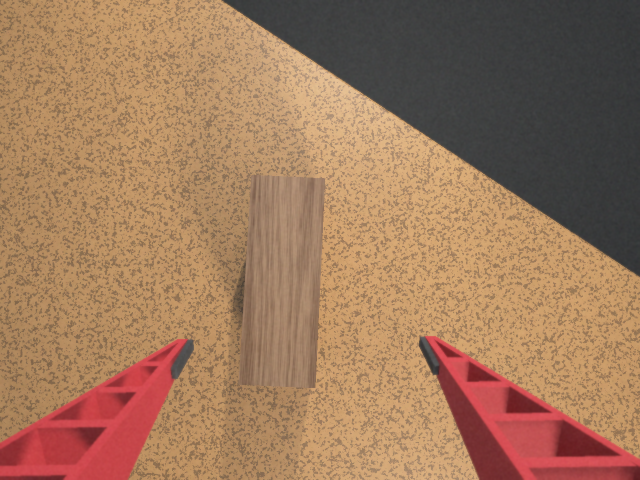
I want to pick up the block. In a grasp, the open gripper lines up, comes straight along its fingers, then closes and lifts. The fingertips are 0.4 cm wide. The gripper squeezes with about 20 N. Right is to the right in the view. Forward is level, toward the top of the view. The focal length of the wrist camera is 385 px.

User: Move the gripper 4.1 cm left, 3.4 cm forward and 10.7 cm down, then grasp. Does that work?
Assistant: No.

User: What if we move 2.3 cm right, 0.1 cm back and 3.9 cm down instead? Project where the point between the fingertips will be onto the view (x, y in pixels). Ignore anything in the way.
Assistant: (356, 330)

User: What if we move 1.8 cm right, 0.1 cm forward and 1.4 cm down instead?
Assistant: (352, 334)

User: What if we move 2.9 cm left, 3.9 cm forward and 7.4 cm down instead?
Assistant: (259, 249)

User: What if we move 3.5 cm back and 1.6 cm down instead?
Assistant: (307, 422)

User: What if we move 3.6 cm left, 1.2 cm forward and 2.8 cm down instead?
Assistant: (229, 304)

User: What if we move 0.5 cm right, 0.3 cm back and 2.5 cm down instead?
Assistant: (319, 338)

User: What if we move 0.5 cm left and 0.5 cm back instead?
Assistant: (294, 356)

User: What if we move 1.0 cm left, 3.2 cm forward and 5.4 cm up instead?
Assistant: (260, 251)
